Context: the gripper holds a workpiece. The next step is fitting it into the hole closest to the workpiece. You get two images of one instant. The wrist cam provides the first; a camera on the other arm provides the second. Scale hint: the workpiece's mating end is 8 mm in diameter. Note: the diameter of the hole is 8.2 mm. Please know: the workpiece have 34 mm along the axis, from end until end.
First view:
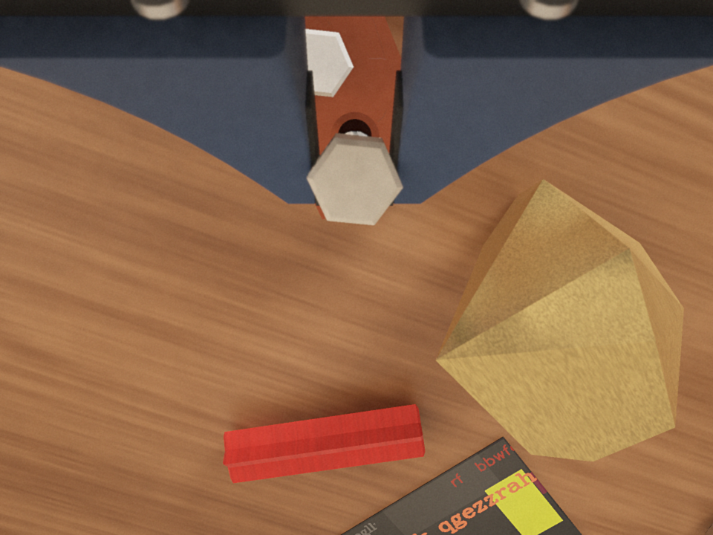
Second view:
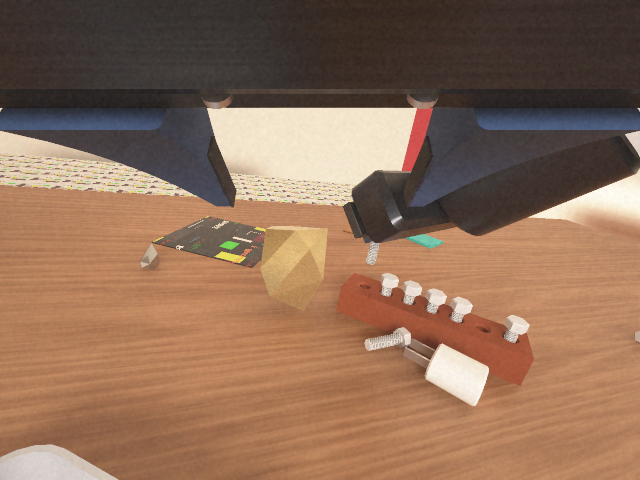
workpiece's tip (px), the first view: (354, 150)
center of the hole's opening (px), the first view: (354, 137)
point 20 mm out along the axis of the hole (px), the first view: (354, 149)
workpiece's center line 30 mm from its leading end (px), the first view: (354, 178)
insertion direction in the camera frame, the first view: [0.00, -0.34, 0.94]
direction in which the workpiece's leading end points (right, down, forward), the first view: [0.00, -0.33, 0.94]
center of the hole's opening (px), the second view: (364, 285)
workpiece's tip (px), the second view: (370, 262)
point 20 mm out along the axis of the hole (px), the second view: (370, 263)
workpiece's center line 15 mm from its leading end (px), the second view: (374, 245)
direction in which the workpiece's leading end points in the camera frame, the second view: [-0.16, 0.92, 0.37]
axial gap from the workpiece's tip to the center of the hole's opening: 21 mm
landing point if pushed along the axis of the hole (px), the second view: (365, 285)
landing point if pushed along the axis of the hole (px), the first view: (354, 137)
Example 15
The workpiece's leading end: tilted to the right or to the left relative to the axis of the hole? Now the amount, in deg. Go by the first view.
left, 0.1°
